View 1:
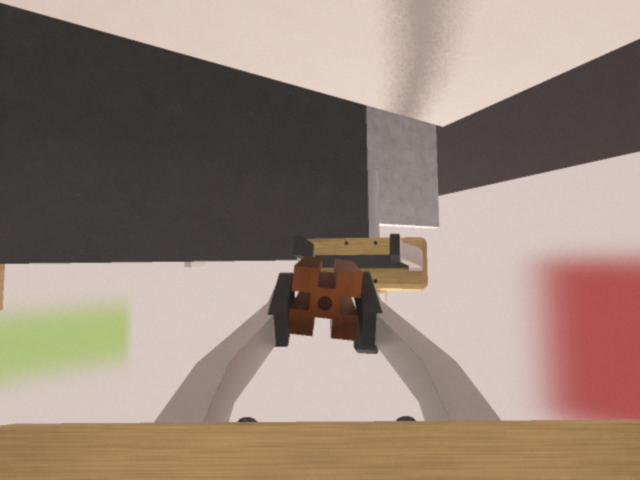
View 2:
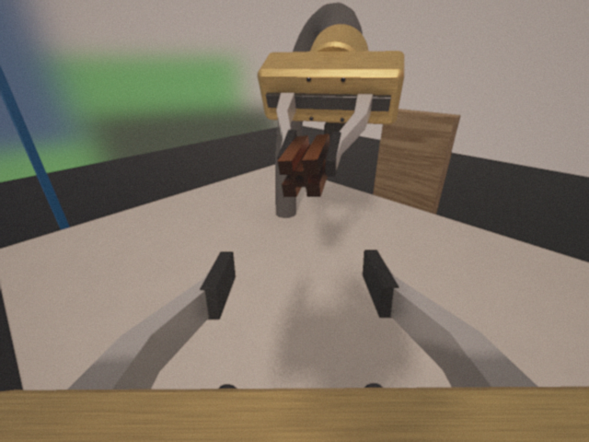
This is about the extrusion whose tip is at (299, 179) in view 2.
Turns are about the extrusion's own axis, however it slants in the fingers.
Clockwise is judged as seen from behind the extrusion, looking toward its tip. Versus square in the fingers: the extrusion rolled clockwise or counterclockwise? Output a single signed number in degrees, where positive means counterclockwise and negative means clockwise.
-7
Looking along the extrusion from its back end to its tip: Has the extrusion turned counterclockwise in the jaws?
no
